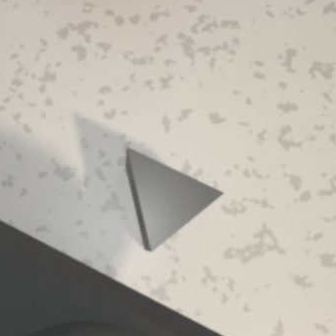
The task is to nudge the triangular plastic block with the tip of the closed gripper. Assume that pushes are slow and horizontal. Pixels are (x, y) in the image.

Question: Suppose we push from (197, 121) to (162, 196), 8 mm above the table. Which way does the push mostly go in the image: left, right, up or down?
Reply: down

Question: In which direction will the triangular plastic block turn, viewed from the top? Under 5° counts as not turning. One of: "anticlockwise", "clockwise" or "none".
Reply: none
